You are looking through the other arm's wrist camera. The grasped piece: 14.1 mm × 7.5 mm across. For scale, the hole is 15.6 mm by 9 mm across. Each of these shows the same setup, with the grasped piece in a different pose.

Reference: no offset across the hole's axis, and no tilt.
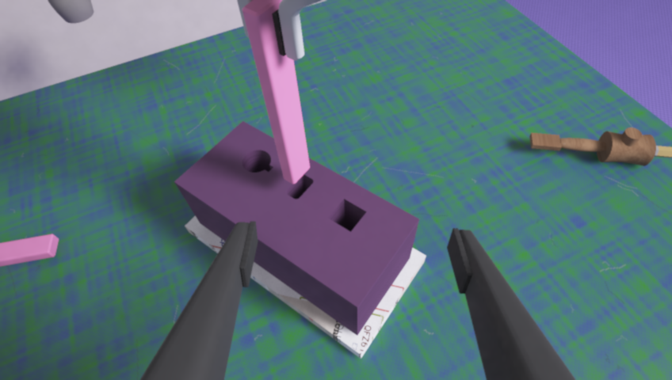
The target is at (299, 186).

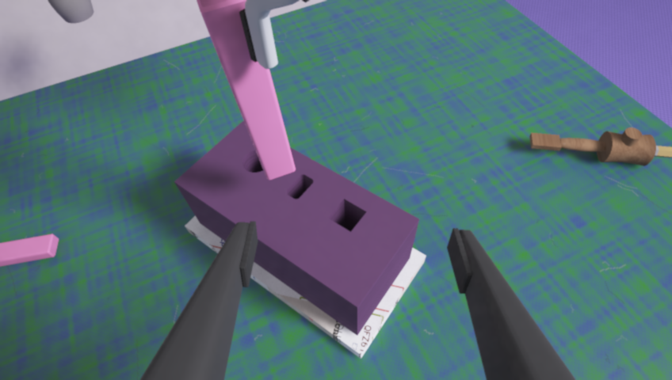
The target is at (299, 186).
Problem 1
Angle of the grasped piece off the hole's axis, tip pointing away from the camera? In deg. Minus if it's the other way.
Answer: 7
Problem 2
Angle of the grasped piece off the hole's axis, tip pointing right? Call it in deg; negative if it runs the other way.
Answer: 2
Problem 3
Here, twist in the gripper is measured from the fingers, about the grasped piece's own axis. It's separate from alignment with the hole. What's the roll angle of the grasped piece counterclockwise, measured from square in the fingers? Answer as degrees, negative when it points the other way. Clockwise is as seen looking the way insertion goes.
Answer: -23

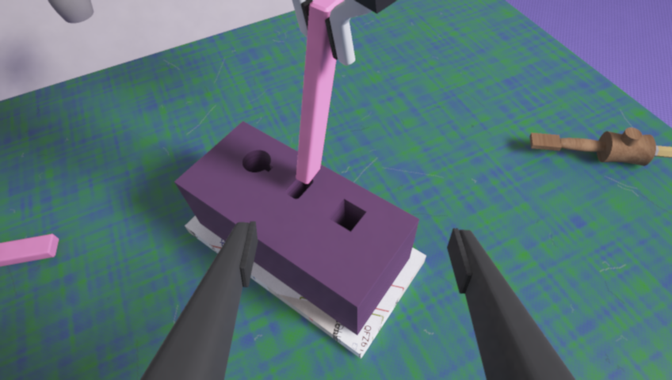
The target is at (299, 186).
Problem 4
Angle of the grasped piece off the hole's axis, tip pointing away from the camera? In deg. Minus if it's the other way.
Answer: -1
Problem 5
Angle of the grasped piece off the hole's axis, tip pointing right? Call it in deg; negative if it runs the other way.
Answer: -10
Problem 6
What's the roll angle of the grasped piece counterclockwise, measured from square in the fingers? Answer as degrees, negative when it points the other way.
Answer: 24

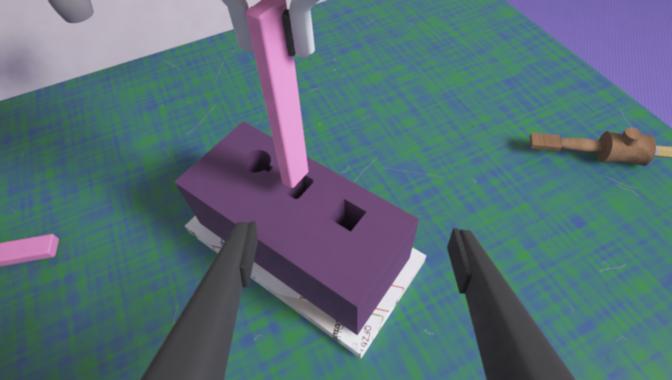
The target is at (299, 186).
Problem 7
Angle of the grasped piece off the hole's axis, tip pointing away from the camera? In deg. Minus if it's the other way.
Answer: -1
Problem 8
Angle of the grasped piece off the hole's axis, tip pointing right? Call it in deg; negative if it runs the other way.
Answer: -1
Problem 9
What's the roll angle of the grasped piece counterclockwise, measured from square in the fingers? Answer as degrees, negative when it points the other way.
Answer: -24

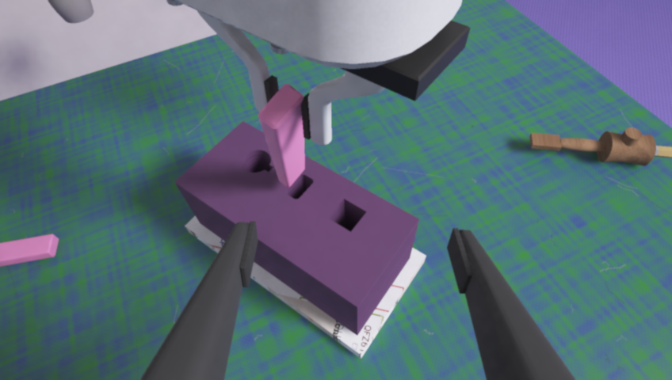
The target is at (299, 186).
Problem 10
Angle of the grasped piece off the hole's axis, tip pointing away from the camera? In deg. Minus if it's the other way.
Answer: 25
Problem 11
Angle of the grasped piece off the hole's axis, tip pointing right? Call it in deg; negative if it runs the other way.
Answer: -1
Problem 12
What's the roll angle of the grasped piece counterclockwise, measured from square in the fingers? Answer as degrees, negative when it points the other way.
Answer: -5

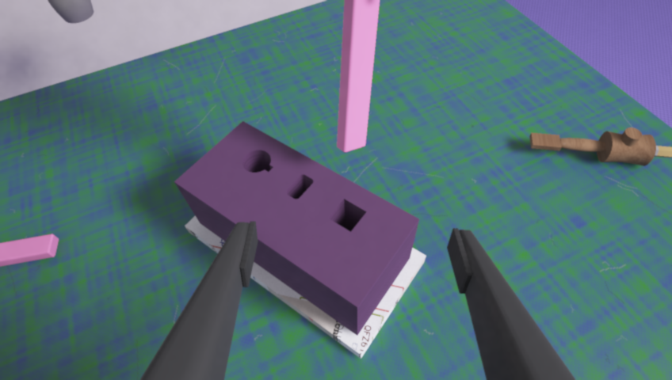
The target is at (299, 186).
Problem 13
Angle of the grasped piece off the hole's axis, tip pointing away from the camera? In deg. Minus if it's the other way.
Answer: -19
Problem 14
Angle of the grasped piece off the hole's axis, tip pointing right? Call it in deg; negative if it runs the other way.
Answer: -7

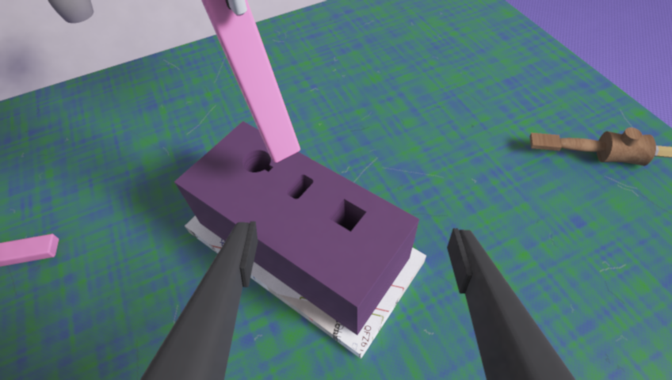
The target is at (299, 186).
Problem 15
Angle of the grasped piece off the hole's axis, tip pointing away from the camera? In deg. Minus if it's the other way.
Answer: -7
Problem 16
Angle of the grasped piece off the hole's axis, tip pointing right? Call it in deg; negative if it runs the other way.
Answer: 7

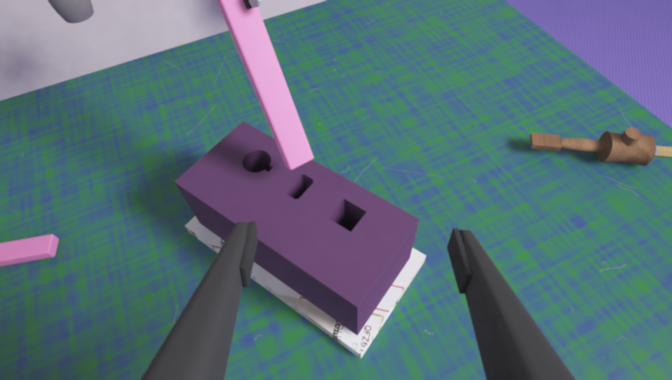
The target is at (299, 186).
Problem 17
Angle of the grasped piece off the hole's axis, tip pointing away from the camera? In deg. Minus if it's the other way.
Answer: -25
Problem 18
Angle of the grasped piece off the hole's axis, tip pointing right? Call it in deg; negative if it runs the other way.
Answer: 10
